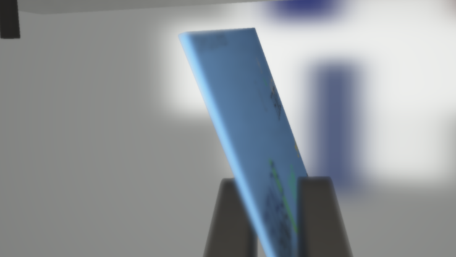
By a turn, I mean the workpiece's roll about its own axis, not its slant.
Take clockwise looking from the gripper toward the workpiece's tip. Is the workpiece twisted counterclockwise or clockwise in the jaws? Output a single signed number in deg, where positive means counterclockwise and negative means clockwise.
19
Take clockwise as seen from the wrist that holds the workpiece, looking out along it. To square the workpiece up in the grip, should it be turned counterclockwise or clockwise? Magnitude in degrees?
19 degrees clockwise
